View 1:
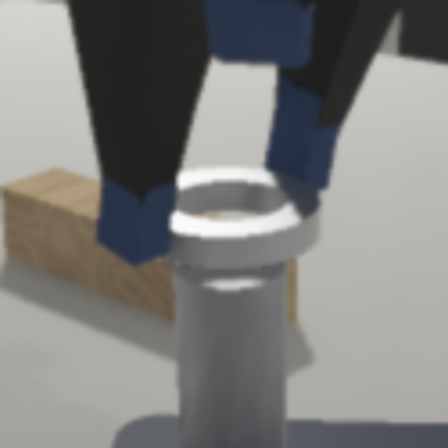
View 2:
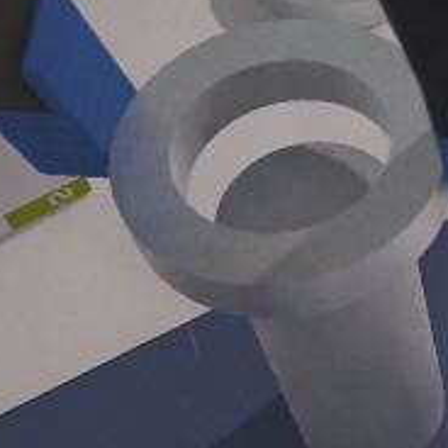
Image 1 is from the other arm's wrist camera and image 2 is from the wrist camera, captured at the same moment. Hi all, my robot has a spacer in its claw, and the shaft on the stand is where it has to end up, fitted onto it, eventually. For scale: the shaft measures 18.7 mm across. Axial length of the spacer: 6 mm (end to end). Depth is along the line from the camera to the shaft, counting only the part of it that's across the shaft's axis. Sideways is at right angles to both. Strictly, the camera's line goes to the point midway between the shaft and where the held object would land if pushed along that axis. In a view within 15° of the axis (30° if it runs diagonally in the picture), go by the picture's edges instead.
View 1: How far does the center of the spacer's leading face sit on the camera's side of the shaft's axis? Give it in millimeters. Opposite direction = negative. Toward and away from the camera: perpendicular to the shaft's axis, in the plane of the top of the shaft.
0.4
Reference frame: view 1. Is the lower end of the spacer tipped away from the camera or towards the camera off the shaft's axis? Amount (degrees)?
0°
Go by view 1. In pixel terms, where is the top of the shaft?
x=229, y=265
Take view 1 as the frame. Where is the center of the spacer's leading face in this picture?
x=228, y=233
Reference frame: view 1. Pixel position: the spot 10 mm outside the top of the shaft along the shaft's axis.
x=229, y=209
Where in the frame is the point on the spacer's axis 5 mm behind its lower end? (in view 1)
x=227, y=205
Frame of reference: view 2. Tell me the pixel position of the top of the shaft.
x=310, y=215
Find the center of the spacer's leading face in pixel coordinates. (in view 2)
x=294, y=181
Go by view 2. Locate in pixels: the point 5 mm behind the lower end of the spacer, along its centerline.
x=283, y=149
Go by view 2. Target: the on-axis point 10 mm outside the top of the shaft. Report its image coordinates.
x=290, y=153
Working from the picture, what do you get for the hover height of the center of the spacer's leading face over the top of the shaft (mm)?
5.8 mm
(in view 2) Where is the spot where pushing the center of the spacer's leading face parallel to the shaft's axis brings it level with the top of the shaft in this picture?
x=305, y=216
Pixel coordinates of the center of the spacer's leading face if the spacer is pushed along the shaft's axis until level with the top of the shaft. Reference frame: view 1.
x=229, y=266
